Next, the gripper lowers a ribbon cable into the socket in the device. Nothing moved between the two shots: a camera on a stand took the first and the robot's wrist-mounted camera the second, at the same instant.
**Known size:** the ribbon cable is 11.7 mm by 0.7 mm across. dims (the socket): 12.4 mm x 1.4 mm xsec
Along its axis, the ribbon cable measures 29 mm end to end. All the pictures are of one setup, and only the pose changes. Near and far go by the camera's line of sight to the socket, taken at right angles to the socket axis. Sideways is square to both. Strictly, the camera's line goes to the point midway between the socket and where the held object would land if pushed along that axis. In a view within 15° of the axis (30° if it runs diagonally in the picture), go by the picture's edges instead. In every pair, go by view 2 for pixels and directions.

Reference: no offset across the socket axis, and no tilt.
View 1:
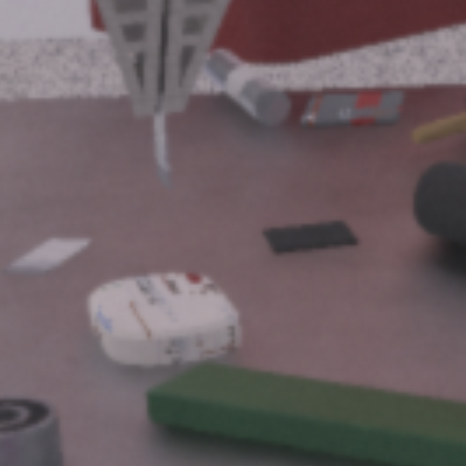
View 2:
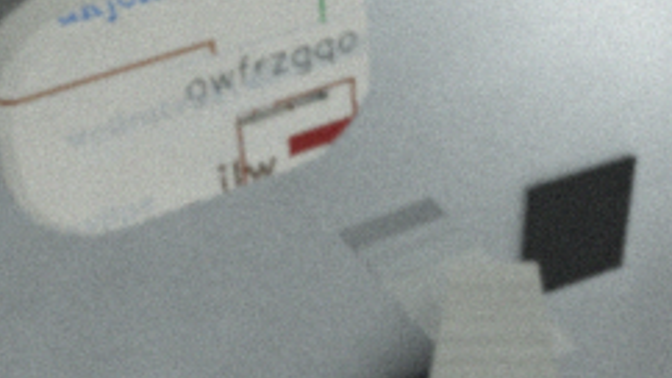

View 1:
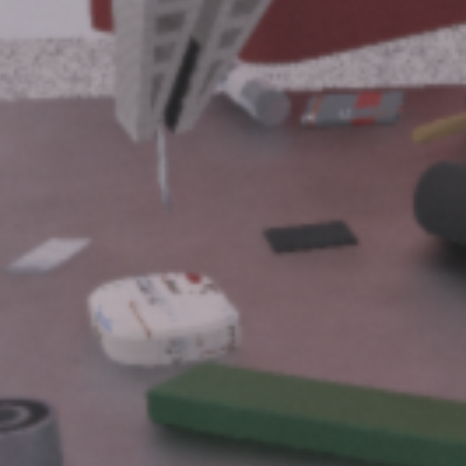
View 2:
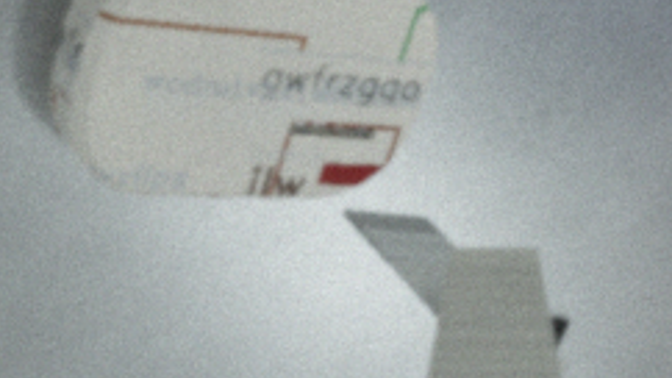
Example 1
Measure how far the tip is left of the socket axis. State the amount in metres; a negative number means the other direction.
0.002

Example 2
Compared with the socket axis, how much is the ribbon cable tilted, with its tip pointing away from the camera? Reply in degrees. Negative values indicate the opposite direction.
0

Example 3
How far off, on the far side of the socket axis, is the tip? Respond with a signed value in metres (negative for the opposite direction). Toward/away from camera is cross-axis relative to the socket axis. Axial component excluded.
-0.005

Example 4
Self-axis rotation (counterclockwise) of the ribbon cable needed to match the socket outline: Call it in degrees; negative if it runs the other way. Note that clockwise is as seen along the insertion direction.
4
